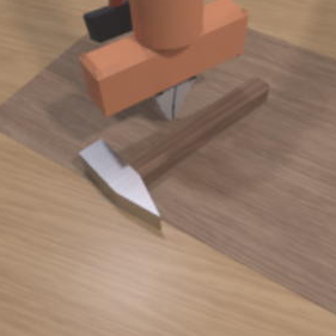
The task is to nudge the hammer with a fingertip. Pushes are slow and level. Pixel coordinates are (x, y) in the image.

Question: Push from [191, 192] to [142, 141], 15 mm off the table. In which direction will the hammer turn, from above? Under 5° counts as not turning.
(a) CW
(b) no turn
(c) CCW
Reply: c
